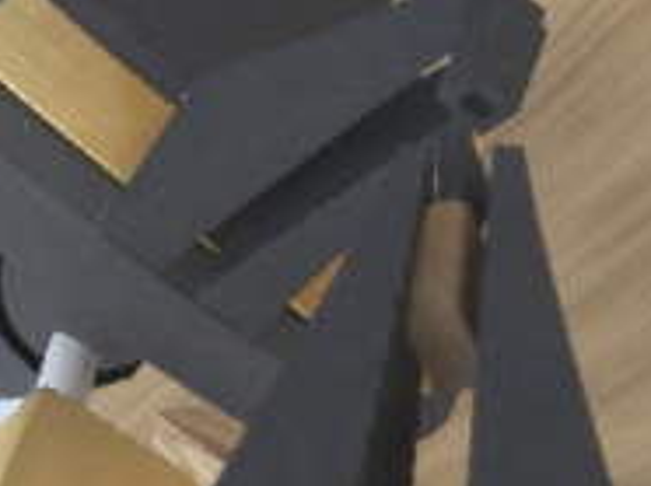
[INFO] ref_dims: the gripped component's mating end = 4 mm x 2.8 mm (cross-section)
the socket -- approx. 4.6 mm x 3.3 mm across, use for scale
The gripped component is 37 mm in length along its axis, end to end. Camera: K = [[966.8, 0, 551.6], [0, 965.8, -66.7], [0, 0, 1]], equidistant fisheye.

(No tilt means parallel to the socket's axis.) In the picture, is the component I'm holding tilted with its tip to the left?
Yes
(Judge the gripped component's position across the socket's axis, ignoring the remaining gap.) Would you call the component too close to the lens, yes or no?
Yes
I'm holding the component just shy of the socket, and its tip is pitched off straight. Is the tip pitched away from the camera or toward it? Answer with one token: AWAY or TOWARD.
AWAY
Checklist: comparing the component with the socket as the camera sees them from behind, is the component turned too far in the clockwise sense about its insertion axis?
Yes
